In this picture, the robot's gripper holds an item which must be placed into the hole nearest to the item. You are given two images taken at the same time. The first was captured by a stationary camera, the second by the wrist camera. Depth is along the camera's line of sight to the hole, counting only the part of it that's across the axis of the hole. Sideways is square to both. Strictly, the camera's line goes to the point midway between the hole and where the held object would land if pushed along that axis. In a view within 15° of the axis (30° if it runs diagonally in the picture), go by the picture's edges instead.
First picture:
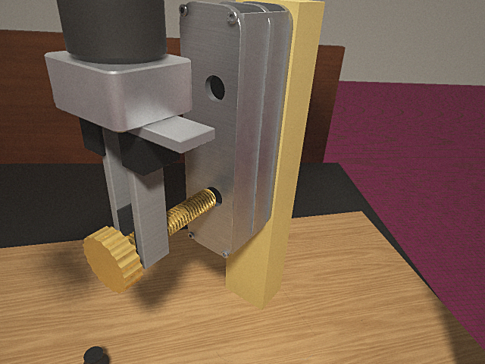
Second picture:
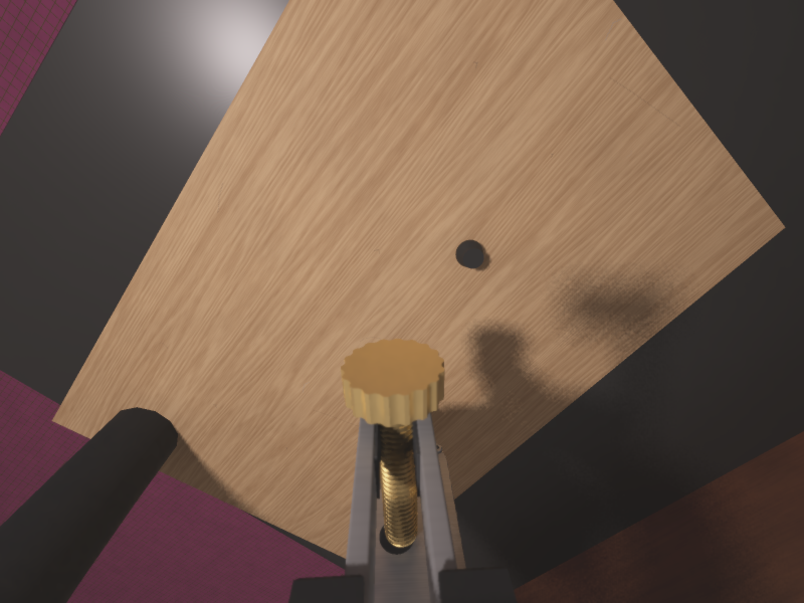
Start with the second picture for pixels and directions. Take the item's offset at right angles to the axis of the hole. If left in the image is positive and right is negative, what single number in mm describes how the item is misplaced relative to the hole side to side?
-2.3 mm

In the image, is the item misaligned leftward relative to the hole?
No

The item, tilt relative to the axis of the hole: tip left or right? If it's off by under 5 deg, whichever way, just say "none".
none

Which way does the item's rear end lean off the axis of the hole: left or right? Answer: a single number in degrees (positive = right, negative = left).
-1

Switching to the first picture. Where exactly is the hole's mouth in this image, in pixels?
[213, 196]

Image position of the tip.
[208, 197]

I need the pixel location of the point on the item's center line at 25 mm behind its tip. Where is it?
[186, 212]

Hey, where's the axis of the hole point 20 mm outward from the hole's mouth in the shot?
[196, 208]

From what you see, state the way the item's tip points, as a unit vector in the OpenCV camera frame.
[0.57, -0.40, 0.72]

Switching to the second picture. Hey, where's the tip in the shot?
[401, 531]

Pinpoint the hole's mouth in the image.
[396, 535]

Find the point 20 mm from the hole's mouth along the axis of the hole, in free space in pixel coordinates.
[395, 506]

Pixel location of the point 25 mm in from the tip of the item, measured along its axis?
[399, 493]

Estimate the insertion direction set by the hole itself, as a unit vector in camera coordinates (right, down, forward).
[0.02, 0.92, 0.39]

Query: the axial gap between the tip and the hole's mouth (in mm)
3.2

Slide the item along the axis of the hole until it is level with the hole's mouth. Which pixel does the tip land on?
[401, 535]

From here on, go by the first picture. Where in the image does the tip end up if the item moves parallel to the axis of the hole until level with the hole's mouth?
[211, 195]

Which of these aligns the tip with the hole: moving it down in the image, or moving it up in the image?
down

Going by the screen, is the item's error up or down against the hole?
The error is up on the screen.

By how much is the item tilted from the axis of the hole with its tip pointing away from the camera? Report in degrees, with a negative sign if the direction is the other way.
1

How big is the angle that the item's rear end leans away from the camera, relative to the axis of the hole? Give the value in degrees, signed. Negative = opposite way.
-1
